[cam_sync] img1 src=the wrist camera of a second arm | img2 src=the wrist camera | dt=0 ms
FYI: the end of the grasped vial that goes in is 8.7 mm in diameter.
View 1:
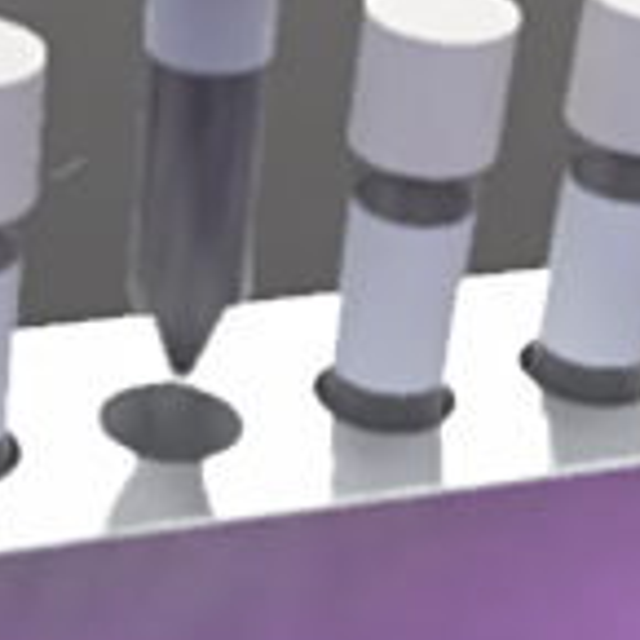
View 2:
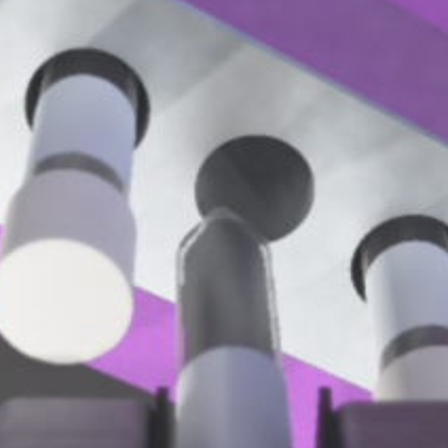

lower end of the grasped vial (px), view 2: [220, 217]
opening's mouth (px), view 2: [254, 191]
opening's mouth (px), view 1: [170, 421]
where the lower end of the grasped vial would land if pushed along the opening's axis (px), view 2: [220, 211]
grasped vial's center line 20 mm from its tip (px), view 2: [228, 339]

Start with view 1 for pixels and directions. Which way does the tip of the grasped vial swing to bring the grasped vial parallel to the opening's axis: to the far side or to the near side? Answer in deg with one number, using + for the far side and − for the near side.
-1
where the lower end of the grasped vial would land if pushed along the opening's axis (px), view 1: [179, 394]
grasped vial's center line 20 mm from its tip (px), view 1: [200, 142]
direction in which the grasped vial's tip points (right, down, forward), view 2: [-0.03, -0.69, 0.73]

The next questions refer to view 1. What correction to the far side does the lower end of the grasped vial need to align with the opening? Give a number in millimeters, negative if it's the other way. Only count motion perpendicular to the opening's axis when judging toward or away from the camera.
-4
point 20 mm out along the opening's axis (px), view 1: [194, 179]
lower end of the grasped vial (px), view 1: [180, 380]
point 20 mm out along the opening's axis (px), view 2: [260, 310]

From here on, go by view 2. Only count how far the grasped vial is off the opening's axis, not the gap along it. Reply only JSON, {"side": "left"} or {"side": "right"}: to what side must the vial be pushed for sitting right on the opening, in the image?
{"side": "right"}

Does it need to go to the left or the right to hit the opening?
right
